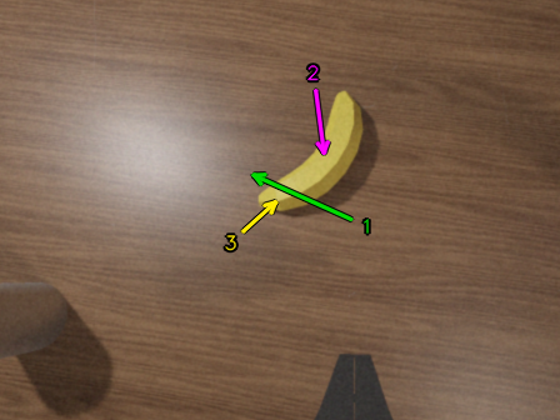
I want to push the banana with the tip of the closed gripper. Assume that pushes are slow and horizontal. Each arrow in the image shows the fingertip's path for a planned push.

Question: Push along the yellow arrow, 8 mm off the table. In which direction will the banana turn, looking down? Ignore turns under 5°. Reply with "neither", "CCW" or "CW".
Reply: neither
